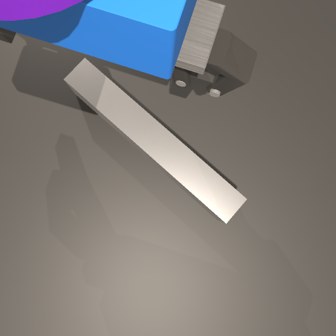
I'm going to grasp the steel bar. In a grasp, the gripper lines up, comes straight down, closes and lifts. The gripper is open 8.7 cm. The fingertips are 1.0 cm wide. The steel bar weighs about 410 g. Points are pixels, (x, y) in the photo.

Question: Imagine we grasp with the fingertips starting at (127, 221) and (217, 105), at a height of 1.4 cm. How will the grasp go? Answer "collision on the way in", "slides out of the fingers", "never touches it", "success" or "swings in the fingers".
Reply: success
